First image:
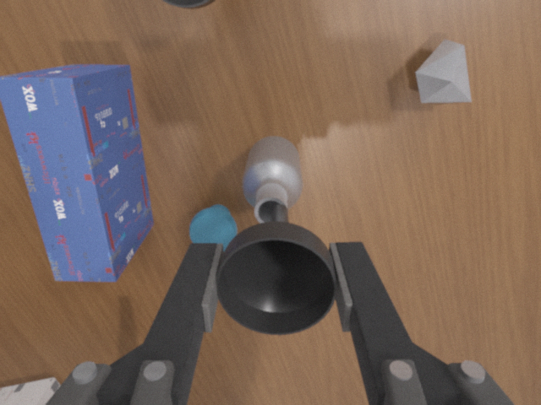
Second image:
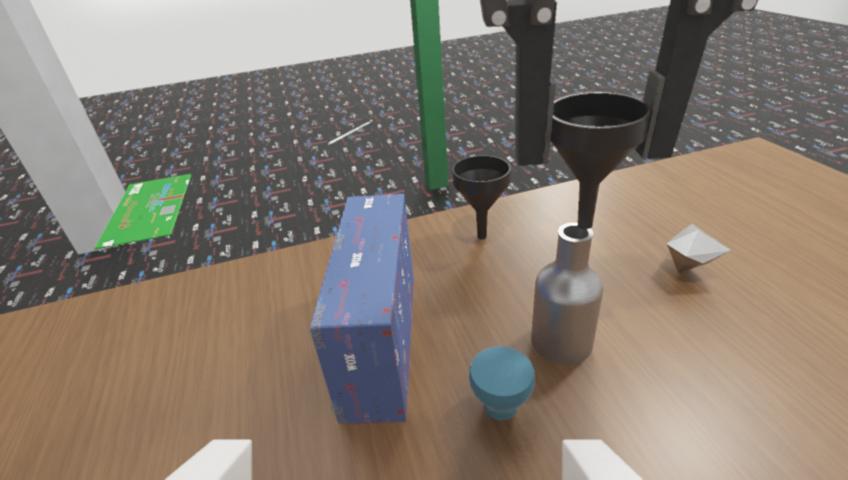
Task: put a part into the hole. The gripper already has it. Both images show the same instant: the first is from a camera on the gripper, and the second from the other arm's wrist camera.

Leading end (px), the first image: (280, 211)
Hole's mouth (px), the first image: (270, 212)
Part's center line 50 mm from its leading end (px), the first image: (276, 279)
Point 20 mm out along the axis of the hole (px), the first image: (269, 234)
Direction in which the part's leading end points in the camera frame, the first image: [0.05, -0.43, 0.90]
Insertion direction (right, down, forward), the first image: [0.03, -0.43, 0.90]
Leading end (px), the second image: (584, 225)
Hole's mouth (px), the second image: (575, 232)
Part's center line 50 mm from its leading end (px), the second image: (596, 120)
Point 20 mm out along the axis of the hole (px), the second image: (580, 193)
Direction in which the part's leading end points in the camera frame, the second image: [0.10, 0.81, 0.57]
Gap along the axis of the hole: 2 mm
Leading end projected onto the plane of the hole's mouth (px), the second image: (584, 229)
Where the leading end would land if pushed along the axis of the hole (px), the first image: (280, 208)
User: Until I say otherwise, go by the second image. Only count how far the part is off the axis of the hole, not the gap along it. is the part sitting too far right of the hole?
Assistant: yes
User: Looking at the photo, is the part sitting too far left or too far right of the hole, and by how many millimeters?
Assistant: Too far right, 4 mm
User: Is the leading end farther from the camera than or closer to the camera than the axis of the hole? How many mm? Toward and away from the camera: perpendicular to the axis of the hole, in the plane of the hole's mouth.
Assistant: Farther, 3 mm
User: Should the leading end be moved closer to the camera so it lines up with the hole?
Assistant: Yes
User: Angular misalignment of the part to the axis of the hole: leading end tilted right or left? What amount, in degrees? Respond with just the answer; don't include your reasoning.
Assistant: Right, 1°
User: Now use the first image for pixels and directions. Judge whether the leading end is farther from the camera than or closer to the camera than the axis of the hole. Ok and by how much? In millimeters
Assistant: Closer, 2 mm
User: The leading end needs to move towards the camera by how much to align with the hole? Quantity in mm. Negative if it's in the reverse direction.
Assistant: -2
